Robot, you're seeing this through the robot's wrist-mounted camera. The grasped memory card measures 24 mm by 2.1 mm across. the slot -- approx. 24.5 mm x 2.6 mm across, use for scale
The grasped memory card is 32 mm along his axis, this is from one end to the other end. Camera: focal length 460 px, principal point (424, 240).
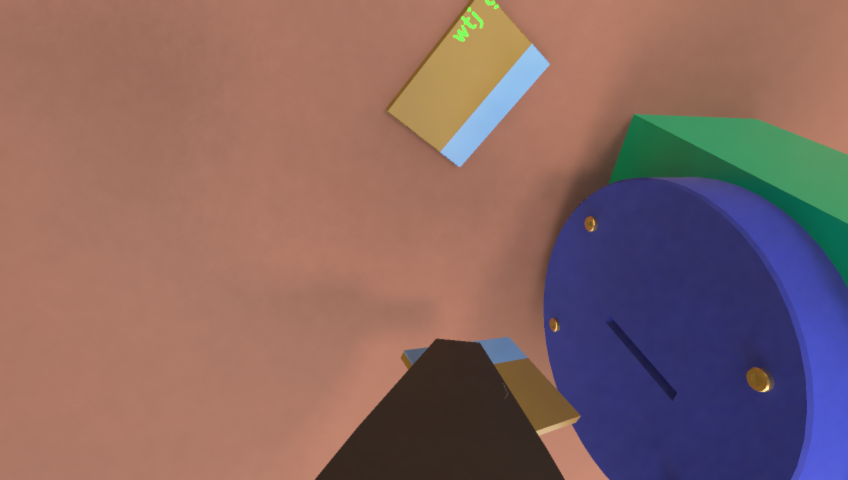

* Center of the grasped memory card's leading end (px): (540, 376)
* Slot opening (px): (637, 354)
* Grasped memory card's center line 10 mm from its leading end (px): (511, 382)
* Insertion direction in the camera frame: [0.96, -0.05, 0.29]
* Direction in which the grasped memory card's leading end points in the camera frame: [0.78, 0.05, 0.63]
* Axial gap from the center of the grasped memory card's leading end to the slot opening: 0.0228 m
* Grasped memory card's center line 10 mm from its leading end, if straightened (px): (500, 382)
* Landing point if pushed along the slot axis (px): (624, 364)
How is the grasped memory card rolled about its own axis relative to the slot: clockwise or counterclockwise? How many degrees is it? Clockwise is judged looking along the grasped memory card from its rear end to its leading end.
0.4 deg clockwise
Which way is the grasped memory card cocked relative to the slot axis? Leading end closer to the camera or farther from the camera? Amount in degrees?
22.6 deg farther
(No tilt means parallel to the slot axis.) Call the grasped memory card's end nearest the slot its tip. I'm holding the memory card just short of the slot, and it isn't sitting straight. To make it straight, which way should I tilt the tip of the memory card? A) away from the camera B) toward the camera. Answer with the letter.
B
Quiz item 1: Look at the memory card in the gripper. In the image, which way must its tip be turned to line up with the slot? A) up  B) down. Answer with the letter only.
B
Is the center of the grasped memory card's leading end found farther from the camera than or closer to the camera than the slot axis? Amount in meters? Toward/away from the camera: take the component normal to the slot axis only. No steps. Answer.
0.0057 m farther
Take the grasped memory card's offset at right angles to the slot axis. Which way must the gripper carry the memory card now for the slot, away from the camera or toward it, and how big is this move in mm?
Toward the camera, 5.7 mm.
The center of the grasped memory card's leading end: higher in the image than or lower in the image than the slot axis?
Lower
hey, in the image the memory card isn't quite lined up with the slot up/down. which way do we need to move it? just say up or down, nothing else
up
